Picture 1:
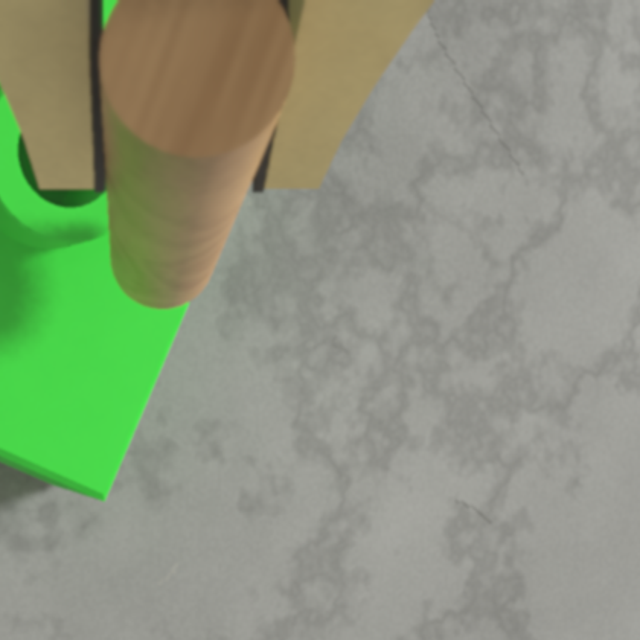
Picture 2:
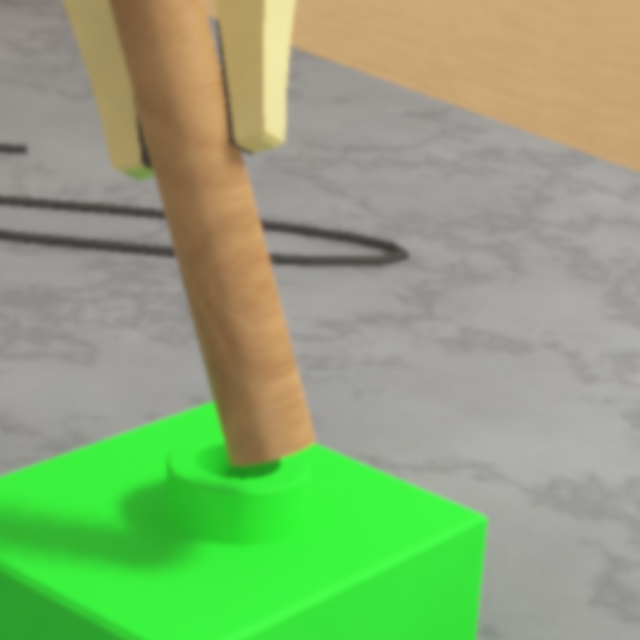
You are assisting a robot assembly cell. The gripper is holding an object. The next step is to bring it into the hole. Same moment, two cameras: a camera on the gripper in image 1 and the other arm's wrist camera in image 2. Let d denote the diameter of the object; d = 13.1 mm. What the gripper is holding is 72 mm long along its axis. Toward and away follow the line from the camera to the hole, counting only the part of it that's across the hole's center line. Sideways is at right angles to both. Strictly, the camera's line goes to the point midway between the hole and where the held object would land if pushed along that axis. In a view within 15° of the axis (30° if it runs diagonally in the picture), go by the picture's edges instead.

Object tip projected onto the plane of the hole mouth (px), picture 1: (136, 261)
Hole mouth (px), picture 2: (238, 461)
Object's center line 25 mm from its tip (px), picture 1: (170, 212)
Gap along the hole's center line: 8.8 mm
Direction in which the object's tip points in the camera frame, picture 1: [0.00, -0.05, 1.00]
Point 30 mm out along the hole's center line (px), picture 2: (249, 277)
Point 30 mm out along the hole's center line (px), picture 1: (158, 111)
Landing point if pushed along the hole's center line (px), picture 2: (269, 506)
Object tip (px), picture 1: (162, 256)
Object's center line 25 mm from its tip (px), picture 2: (229, 285)
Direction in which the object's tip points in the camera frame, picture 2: [0.24, 0.97, 0.09]

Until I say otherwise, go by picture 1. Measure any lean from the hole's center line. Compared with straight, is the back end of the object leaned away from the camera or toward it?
Toward the camera
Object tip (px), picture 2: (272, 451)

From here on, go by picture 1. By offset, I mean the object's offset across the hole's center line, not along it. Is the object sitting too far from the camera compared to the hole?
Yes

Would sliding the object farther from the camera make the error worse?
Yes

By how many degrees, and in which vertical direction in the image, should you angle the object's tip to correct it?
12° up

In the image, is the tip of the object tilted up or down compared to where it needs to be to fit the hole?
down
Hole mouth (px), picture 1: (68, 153)
